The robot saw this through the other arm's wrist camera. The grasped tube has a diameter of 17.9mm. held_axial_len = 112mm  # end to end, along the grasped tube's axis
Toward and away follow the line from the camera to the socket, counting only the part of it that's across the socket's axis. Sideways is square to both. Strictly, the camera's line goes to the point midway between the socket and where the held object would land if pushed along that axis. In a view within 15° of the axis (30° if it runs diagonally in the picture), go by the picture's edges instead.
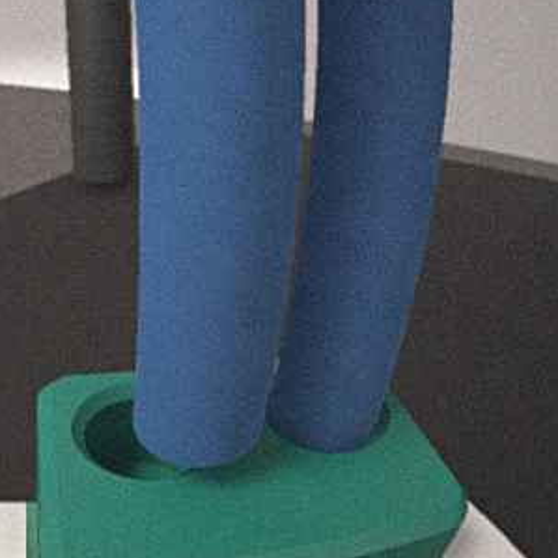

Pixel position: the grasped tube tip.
(198, 420)

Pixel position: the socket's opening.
(147, 426)

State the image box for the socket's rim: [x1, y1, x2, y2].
[84, 388, 208, 470]

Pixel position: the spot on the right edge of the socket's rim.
(209, 433)

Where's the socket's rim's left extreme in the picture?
(85, 418)

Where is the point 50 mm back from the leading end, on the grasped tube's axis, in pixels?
(221, 38)

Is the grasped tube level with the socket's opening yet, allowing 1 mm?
no

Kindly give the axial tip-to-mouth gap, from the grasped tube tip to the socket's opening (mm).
5.5 mm

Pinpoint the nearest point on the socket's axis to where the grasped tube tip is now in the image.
(150, 398)

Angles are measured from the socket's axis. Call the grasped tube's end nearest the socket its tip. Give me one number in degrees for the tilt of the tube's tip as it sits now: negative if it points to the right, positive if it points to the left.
-2°

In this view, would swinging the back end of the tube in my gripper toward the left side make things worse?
Yes

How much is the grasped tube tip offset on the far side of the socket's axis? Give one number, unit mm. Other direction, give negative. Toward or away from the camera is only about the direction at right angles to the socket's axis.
-3.9

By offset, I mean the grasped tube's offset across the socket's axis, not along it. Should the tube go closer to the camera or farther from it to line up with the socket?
Farther

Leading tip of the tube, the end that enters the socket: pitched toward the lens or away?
Away
